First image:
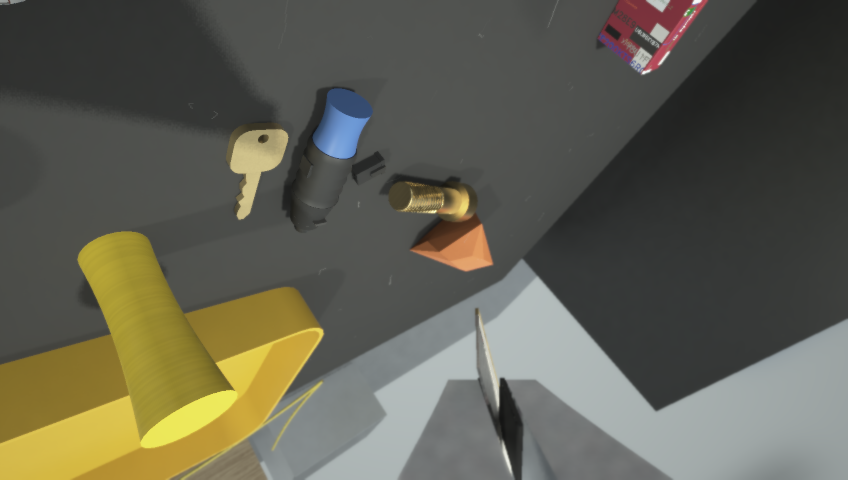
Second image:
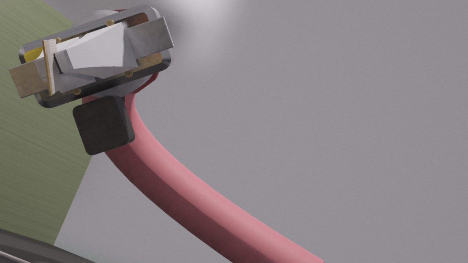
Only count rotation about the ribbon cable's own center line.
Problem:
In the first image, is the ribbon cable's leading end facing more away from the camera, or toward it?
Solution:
away
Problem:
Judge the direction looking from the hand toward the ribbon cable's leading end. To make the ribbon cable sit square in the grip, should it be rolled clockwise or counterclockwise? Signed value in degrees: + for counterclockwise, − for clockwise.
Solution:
-16
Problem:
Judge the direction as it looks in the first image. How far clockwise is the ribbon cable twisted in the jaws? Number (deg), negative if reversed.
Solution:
-16
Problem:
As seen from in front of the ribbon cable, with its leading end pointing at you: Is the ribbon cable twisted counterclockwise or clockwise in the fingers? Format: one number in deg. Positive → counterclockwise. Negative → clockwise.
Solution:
-16
